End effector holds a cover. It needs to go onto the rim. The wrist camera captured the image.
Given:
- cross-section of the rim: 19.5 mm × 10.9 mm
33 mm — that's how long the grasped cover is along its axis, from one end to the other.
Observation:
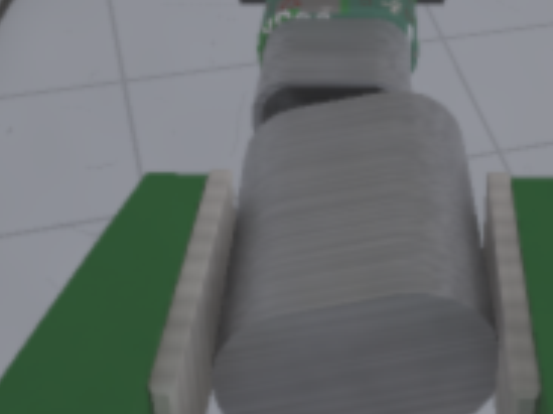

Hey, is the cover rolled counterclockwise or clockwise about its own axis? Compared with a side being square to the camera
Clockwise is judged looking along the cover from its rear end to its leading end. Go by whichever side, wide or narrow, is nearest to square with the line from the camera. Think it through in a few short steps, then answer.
Across its leading end, its midline runs from (247, 178) to (463, 139)
Square to the camera, that would run from (244, 160) to (464, 157)
So it's rolled about 11° counterclockwise
Final answer: Counterclockwise
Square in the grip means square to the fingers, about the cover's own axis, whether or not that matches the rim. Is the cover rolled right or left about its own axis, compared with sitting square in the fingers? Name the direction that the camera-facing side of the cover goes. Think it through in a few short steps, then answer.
Across its leading end, its midline runs from (247, 178) to (463, 139)
Square in the fingers, that would run from (244, 160) to (464, 157)
So it's rolled about 11° left
Final answer: Left
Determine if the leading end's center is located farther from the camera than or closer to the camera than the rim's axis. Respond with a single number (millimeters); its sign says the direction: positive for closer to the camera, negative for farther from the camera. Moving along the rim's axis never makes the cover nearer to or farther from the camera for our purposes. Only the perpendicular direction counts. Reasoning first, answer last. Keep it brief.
Leading end at (355, 158), rim at (332, 119)
Gap along the axis ≈ 11.8 mm
Pushed straight on, it lands at (357, 104)
Its miss has a component of 17.0 px closer to the camera
Scale that way ≈ 7.11 px/mm
Offset = 17.0 / 7.11 = 2.4 mm
Final answer: 2.4
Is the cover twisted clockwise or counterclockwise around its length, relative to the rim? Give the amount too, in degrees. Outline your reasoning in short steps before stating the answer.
Across its leading end, its midline runs from (247, 178) to (463, 139)
Matched to the rim, that would run from (244, 160) to (464, 157)
So it's rolled about 11° counterclockwise
Final answer: 11° counterclockwise
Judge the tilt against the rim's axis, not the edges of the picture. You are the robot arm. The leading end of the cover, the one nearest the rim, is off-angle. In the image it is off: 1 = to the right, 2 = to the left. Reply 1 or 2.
2
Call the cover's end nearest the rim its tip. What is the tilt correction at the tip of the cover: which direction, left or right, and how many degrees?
Right, 2°
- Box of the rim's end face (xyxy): [251, 80, 413, 157]
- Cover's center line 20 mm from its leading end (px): (356, 277)
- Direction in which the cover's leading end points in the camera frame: [-0.05, -0.47, 0.88]
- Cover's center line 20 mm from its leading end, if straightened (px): (350, 276)
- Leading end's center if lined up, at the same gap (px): (328, 175)
